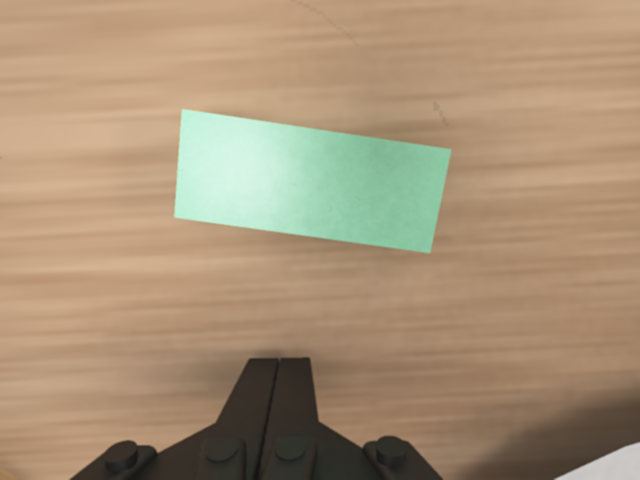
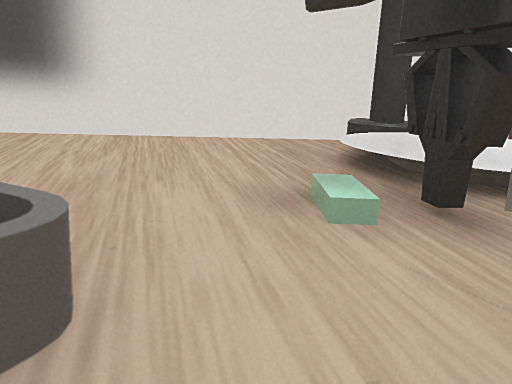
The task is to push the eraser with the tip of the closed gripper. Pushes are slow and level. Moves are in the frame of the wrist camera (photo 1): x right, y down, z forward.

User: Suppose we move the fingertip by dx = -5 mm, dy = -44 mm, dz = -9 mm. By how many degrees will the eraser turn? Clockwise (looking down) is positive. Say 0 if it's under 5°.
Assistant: 25
